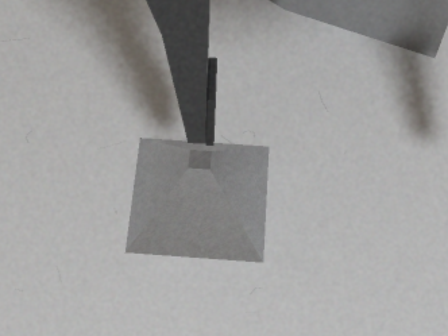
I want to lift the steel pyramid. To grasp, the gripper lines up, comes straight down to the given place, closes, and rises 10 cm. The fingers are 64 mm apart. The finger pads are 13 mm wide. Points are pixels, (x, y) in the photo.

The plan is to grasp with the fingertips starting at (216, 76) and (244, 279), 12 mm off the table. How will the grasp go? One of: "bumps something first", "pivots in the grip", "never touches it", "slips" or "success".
slips
